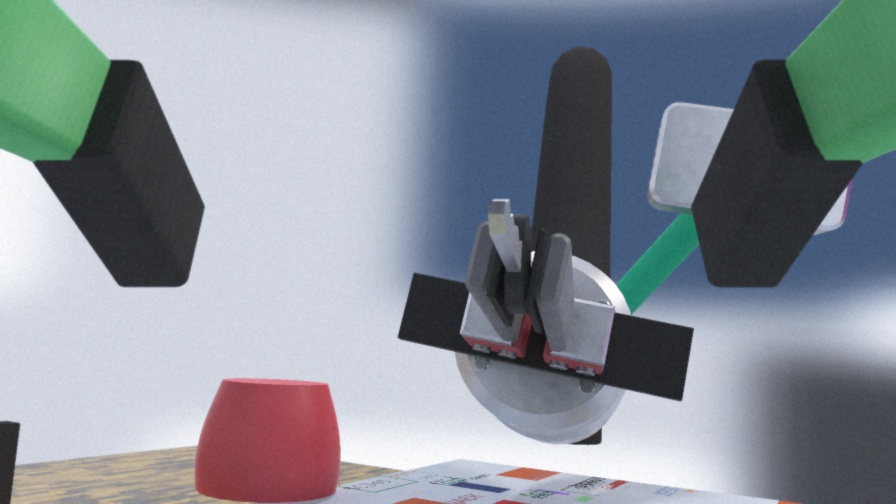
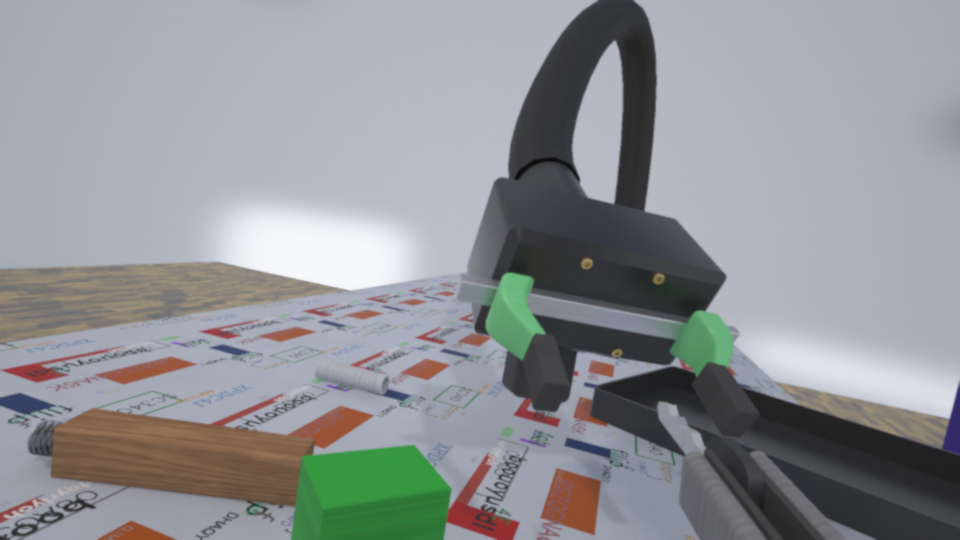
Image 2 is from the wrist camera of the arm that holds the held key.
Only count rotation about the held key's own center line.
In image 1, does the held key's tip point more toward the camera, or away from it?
Toward
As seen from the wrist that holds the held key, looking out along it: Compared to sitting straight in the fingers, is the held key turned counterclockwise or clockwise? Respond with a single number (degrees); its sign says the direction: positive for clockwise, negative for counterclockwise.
+9
